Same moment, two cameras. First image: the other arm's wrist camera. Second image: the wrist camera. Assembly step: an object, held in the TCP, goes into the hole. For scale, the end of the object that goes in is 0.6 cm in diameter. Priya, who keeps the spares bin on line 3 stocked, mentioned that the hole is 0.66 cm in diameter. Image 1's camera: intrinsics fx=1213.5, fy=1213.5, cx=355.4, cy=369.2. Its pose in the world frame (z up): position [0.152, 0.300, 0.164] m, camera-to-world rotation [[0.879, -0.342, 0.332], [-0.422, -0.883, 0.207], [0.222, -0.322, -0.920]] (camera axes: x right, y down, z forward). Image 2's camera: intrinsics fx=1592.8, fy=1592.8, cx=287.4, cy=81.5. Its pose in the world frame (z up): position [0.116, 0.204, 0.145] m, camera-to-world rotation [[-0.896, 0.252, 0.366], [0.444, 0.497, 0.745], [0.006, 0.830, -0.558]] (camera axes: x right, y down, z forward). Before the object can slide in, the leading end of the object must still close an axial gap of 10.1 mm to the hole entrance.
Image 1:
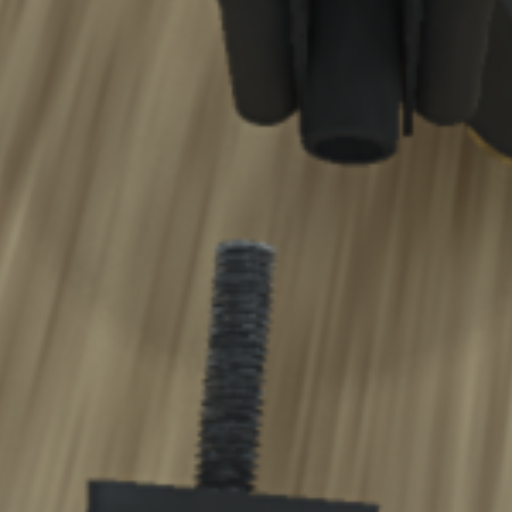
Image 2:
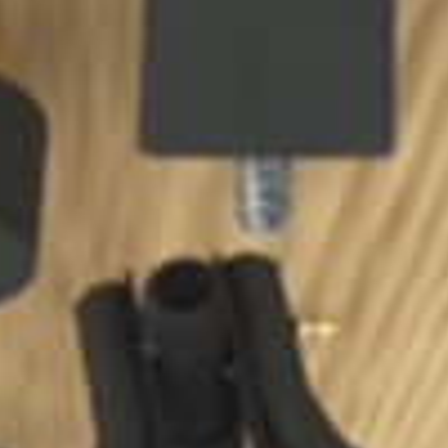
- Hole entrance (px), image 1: [349, 149]
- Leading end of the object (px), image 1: [247, 248]
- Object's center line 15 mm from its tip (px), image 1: [232, 407]
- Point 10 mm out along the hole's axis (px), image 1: [344, 251]
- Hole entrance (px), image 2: [184, 287]
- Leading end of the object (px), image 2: [263, 216]
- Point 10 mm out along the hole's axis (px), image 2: [180, 232]
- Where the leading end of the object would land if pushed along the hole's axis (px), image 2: [264, 272]
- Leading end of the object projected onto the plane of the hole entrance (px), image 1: [253, 145]

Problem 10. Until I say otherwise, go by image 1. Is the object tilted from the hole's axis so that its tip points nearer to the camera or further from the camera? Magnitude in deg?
0 degrees

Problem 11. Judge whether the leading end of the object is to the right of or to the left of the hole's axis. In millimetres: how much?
9 mm left

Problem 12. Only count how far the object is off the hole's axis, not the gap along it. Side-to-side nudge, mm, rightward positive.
9 mm

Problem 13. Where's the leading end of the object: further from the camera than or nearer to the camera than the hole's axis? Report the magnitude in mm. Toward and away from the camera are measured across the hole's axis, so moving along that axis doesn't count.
1 mm further
